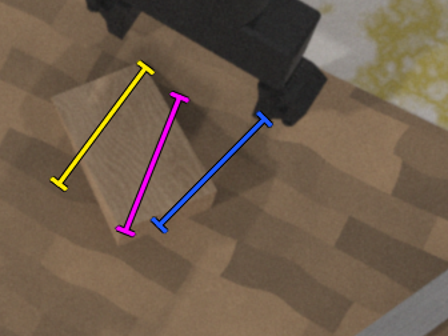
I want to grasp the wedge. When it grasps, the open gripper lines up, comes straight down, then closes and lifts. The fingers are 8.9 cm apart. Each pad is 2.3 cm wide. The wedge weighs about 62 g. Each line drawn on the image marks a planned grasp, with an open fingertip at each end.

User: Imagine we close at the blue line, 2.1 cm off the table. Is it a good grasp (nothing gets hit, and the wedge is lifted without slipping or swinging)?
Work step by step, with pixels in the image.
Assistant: Open fingertips: (159, 225) and (264, 119)
Way in: a finger hits the wedge at (153, 213).
Answer: No.
